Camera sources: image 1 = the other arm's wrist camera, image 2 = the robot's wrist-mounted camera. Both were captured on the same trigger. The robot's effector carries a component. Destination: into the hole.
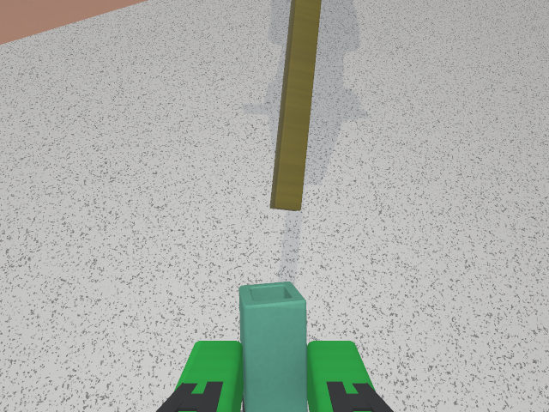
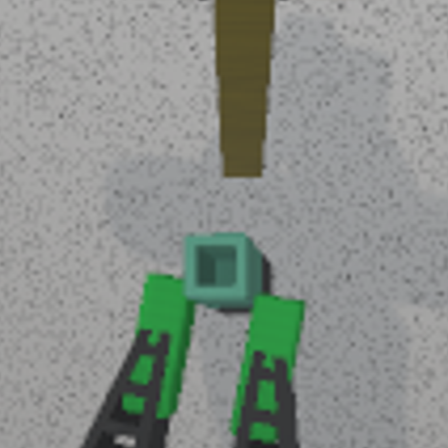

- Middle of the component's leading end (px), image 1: (284, 209)
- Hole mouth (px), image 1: (270, 292)
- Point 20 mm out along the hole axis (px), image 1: (268, 196)
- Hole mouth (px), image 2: (215, 265)
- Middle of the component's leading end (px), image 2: (242, 159)
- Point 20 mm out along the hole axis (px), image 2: (195, 249)
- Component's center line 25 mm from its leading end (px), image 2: (243, 105)
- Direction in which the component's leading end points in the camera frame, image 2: [-0.03, 0.28, 0.96]
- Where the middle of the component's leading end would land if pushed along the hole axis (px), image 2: (254, 178)
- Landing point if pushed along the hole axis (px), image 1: (285, 268)
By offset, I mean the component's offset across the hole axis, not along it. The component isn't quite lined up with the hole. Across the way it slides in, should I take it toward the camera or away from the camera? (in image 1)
toward
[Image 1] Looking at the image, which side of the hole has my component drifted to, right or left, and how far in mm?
Right, 3.8 mm
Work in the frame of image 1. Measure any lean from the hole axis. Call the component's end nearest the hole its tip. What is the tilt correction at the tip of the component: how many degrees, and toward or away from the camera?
7° away from the camera
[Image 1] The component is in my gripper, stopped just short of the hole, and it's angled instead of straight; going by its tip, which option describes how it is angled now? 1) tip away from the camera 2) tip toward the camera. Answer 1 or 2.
2
